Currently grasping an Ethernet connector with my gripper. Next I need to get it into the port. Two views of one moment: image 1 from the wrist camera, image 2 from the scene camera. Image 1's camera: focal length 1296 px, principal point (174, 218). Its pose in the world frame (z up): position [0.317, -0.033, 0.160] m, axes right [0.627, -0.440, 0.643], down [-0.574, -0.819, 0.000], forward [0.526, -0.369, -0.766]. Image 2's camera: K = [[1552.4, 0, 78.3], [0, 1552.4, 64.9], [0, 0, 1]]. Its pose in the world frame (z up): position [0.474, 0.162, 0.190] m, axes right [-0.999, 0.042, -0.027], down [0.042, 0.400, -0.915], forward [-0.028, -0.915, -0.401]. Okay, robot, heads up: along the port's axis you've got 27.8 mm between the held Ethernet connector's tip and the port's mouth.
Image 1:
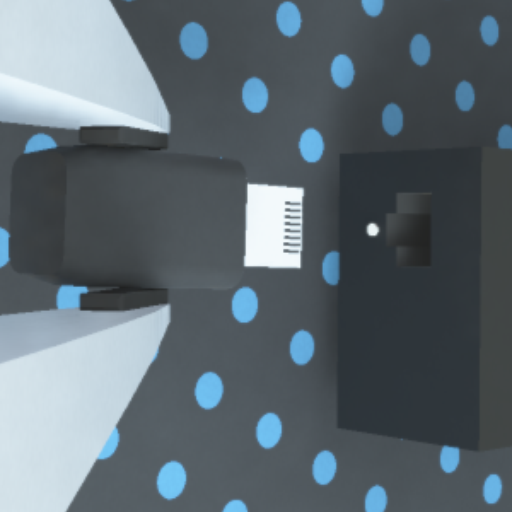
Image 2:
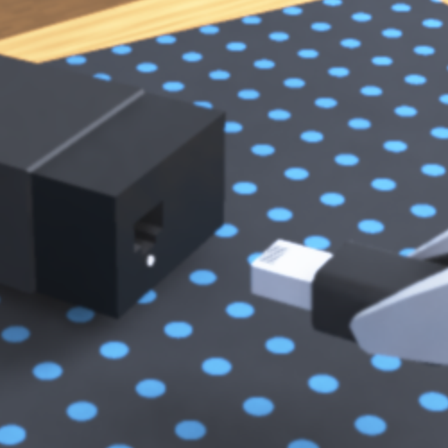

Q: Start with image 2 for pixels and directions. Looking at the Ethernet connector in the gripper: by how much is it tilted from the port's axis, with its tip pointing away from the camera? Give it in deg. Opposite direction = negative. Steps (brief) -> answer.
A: Tip at (264, 266)
20 mm back along its center line: (353, 291)
If it were straight, that would be at (354, 292)
The difference has a component of 1.6 px towards the camera
At about 1.68 px/mm, that's 1.6 / 1.68 = 1.0 mm
Its back end leans asin(1.0 / 20) = 3° that way, so its tip points away from the camera
Final answer: 3
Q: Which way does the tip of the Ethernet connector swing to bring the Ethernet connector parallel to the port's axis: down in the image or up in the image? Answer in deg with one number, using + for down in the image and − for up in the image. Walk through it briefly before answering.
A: Tip at (264, 266)
20 mm back along its center line: (353, 291)
If it were straight, that would be at (354, 292)
The difference has a component of 1.5 px up in the image
At about 5.05 px/mm, that's 1.5 / 5.05 = 0.3 mm
Its back end leans asin(0.3 / 20) = 1° that way, so its tip points down in the image
Final answer: -1
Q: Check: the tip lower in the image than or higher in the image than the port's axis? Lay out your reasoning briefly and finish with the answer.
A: Tip at (264, 266), port at (148, 226)
Gap along the axis ≈ 27.8 mm
Pushed straight in, it lands at (148, 231)
Its miss has a component of 5.2 px down in the image
Scale that way ≈ 4.67 px/mm
Offset = 5.2 / 4.67 = 1.1 mm
Final answer: lower
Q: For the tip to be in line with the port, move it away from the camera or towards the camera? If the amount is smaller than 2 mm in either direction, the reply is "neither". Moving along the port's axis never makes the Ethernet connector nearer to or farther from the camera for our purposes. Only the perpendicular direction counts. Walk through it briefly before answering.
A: Image 2: tip at (264, 266), port at (148, 226)
Image 1: tip at (286, 228), port at (413, 230)
Let g be the gap along the axis, d the offset away from image 2's camera, and s the offset downward in image 2
s ≈ 1.1 mm
In image 2 it looks 25.1 mm out along the axis: 0.89 g + 0.45 d = 25.1
In image 1 it looks 0.0 mm across the axis (down is positive): 0.83 d - 0.55 s = 0.0
Solving: g = 27.8 mm, d = 0.7 mm
Final answer: neither
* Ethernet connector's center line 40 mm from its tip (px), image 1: (73, 215)
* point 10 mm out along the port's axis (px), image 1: (372, 229)
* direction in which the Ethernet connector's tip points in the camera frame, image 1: [0.74, 0.05, 0.67]
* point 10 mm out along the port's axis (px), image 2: (189, 238)
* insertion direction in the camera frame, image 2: [-0.83, -0.20, 0.51]
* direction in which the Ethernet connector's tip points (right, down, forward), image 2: [-0.82, -0.18, 0.55]
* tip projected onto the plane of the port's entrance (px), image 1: (407, 229)
